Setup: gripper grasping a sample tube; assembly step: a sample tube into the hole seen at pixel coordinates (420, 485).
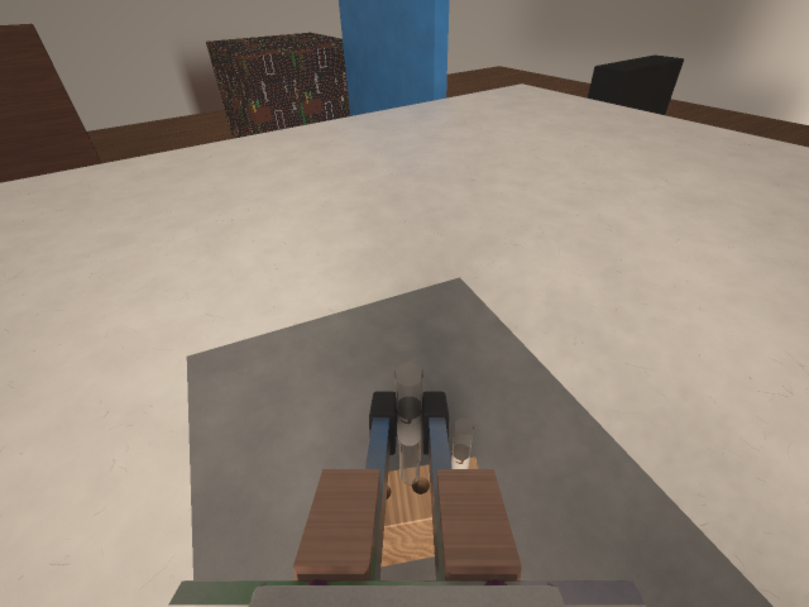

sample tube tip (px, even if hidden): [409, 475]
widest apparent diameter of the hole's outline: 18 px
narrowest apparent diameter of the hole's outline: 17 px
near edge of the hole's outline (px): [420, 494]
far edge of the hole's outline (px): [420, 476]
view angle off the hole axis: 27°
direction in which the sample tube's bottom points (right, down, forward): [0.00, 0.68, 0.73]
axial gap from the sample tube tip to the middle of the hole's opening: 31 mm
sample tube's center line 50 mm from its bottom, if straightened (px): [407, 416]
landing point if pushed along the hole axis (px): [410, 504]
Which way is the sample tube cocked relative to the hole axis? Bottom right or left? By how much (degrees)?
left, 1°
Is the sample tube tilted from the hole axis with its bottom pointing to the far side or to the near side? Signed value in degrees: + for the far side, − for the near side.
8
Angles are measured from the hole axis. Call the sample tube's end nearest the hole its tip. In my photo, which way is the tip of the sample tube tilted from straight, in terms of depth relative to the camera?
Away from the camera
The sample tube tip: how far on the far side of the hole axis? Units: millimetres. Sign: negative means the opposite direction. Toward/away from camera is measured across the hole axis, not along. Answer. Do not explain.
-11
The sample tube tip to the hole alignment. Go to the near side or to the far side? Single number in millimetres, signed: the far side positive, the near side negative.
11
